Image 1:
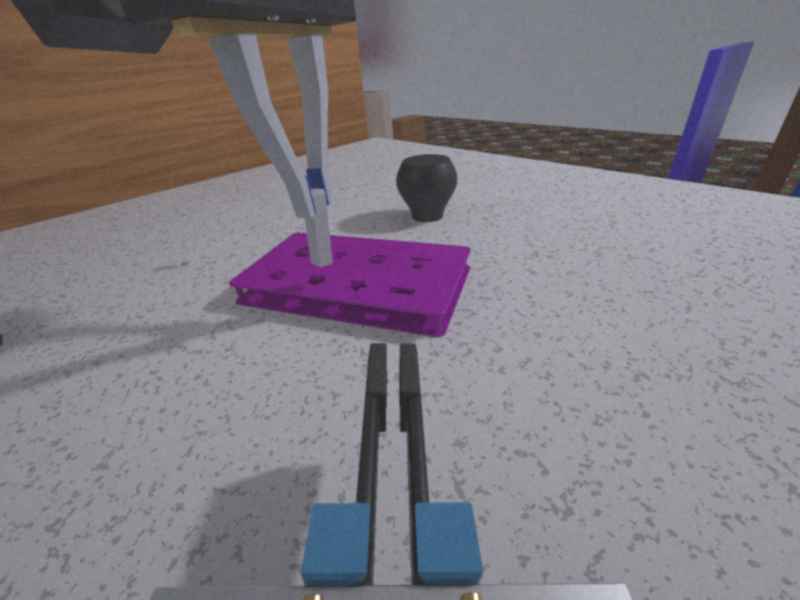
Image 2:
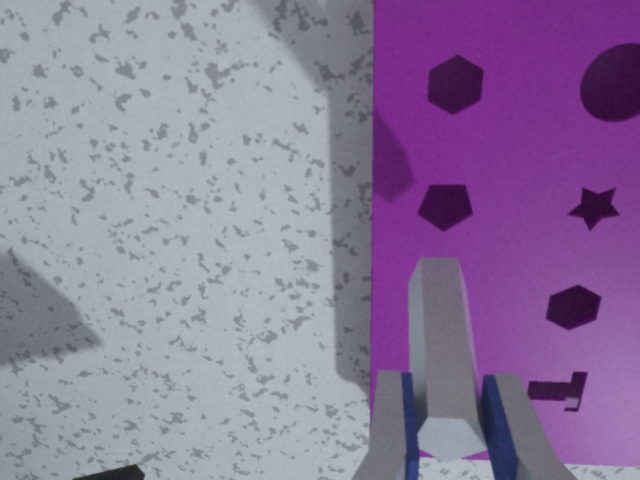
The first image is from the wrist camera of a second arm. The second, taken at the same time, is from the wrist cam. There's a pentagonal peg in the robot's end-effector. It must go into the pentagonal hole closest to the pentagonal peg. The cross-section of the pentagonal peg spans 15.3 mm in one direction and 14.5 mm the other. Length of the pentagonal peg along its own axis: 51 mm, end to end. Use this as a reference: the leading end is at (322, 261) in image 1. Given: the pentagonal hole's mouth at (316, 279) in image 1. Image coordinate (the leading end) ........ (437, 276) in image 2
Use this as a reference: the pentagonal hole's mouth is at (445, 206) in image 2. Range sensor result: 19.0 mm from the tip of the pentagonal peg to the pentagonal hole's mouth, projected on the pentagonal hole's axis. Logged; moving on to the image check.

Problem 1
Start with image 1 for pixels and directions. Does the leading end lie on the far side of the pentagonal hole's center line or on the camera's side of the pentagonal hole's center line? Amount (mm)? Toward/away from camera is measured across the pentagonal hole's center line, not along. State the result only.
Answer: 9.2 mm to the camera's side

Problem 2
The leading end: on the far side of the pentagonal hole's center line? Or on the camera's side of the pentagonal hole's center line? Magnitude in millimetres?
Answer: 9.2 mm to the camera's side

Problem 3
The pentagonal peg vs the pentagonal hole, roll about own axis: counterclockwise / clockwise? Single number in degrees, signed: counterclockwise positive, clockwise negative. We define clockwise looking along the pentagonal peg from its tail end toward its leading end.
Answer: 0.0

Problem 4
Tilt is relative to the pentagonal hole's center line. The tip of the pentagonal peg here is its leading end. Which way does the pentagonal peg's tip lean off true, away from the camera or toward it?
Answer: Away

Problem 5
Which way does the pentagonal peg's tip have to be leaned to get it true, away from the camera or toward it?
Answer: Toward

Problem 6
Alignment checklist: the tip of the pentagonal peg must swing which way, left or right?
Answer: right

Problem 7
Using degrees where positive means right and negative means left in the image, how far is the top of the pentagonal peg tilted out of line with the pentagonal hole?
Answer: 4.1°
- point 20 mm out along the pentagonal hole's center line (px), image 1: (310, 256)
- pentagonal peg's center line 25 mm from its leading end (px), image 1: (318, 229)
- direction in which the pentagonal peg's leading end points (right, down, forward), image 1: [-0.02, 0.79, 0.61]
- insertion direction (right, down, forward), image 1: [0.07, 0.83, 0.56]
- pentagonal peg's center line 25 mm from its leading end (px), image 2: (442, 345)
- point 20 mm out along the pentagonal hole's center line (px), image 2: (453, 241)
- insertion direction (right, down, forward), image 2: [0.09, -0.50, 0.86]
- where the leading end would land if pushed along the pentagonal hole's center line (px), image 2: (432, 241)
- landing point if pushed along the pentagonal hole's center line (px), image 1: (327, 283)

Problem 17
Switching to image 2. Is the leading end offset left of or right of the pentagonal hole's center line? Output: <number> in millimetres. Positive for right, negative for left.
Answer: -5.5

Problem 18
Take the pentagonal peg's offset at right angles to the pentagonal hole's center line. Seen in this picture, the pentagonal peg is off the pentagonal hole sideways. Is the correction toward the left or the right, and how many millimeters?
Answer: Toward the right, 5.5 mm
